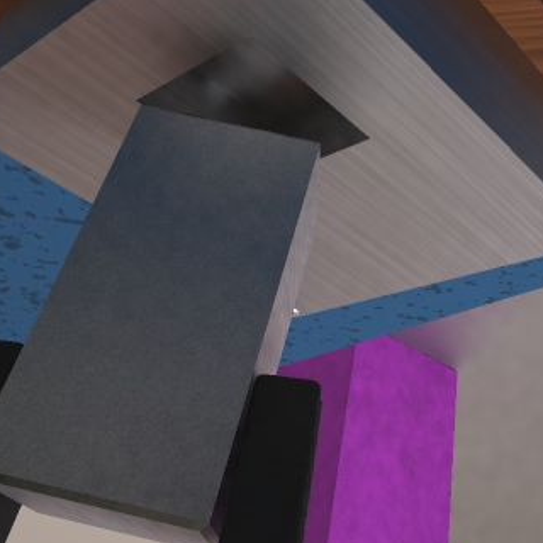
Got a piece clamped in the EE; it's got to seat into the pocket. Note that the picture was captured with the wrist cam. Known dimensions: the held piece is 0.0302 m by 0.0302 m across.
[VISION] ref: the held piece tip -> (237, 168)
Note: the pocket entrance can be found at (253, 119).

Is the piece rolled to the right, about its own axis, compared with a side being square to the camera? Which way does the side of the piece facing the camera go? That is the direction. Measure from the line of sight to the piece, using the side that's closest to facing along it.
No

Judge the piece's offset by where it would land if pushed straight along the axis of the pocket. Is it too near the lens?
No

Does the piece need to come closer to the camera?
Yes.

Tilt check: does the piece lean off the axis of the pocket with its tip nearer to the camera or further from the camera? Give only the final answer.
Nearer

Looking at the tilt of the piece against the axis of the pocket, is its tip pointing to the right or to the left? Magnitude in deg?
3.4 degrees right

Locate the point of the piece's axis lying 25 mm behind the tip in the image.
(190, 297)

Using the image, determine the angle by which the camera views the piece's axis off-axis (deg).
60.8

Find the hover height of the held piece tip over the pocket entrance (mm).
9

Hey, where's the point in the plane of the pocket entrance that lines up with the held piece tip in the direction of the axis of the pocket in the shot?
(248, 129)
